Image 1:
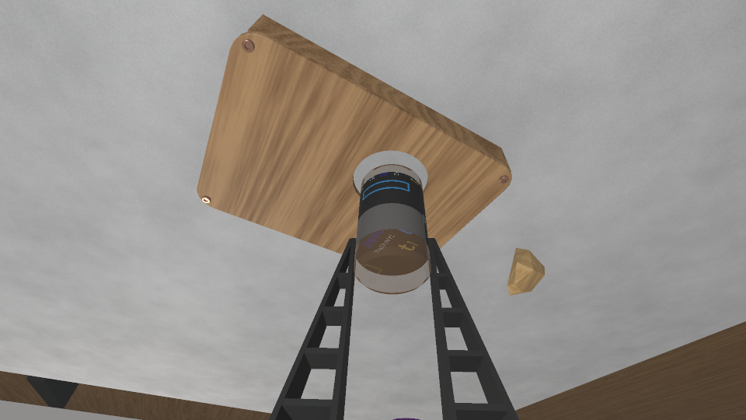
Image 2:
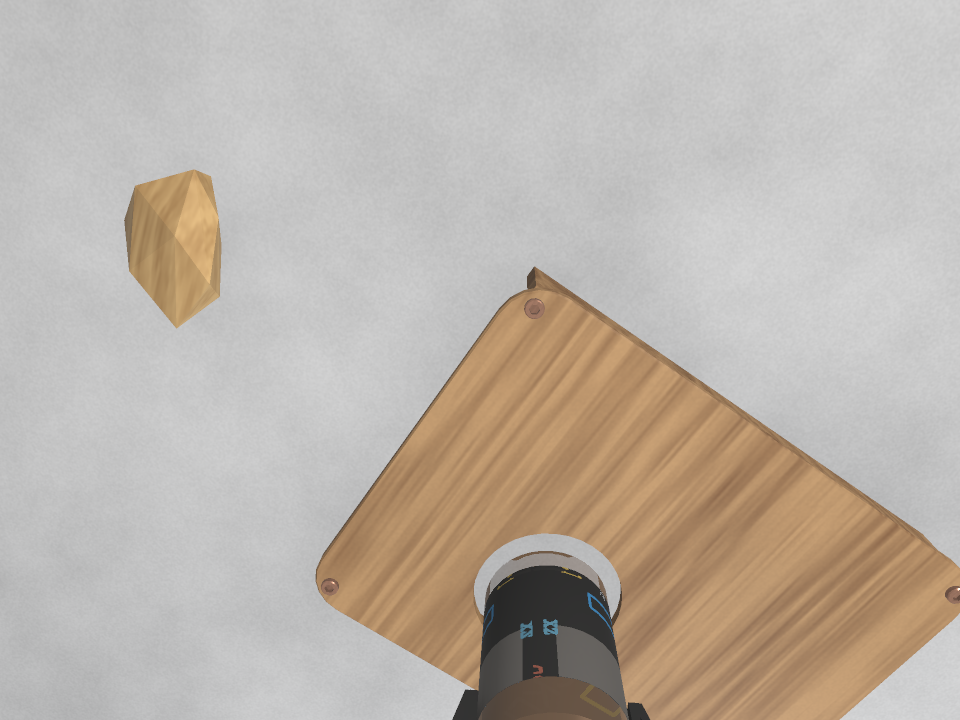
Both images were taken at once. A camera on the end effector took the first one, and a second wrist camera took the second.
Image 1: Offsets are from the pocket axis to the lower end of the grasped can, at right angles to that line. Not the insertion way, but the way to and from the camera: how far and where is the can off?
1.2 mm too far from the camera
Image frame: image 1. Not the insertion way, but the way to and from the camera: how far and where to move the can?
1.2 mm closer to the camera
